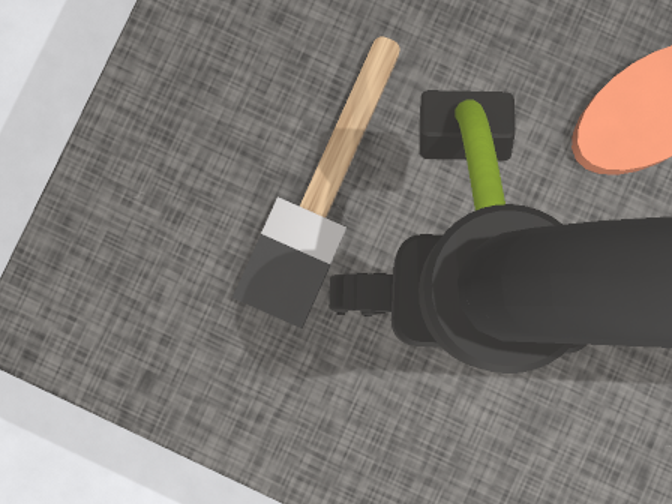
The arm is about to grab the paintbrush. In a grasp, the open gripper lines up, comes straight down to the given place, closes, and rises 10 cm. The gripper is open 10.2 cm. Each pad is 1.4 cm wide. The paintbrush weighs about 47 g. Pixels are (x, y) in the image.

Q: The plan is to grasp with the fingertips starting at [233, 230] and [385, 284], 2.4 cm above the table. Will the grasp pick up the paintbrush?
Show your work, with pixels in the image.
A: Way in: clear.
Between the pads: nothing. They close 1.1 cm short of it.
Answer: No
